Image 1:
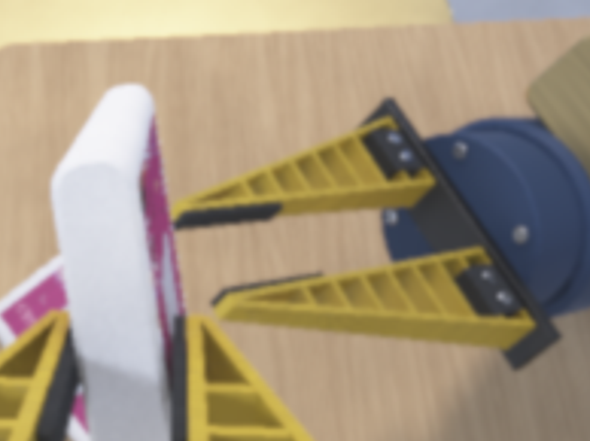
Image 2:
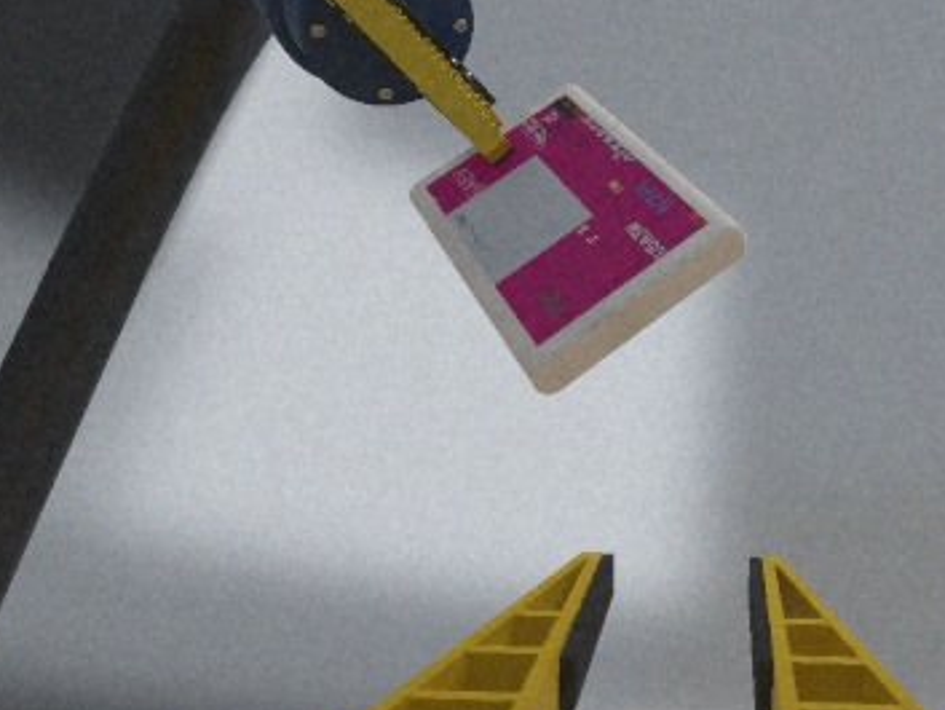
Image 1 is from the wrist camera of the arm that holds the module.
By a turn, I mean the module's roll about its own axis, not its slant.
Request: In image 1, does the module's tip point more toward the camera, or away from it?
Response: away
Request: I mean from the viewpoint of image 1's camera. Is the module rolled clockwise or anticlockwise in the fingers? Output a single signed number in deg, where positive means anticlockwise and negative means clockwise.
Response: 11
